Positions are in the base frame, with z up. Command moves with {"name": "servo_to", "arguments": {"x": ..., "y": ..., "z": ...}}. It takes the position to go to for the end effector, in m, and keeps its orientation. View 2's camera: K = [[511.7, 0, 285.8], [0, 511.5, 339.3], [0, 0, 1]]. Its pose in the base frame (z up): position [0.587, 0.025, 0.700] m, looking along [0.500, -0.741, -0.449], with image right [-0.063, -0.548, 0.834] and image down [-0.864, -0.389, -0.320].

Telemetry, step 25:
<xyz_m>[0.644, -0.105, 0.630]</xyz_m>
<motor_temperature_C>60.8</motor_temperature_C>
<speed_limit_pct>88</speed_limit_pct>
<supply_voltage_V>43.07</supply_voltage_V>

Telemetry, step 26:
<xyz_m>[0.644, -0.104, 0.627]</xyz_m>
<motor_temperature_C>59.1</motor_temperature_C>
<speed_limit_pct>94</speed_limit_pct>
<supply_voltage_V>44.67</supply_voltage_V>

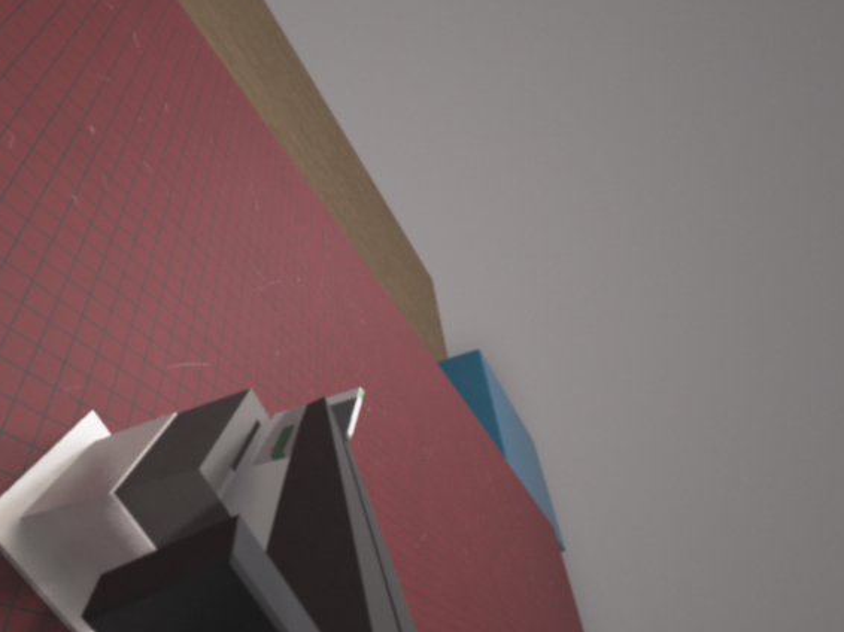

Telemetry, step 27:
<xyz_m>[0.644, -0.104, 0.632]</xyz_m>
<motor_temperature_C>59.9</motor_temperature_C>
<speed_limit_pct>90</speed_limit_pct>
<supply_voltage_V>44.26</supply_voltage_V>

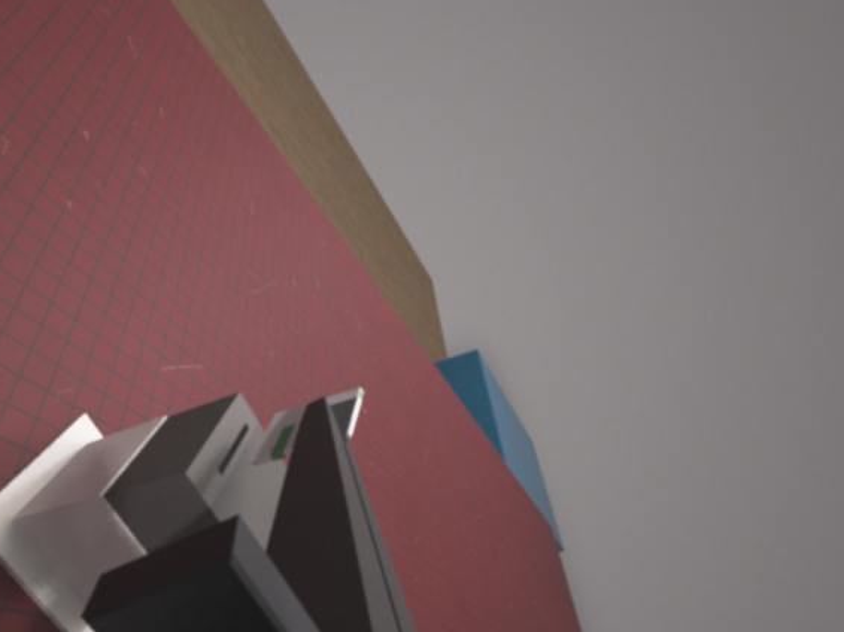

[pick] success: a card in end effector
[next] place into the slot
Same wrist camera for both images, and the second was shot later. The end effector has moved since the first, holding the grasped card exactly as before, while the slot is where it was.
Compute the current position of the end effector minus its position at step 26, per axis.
[0.000, 0.000, 0.005]
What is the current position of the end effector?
[0.644, -0.104, 0.632]
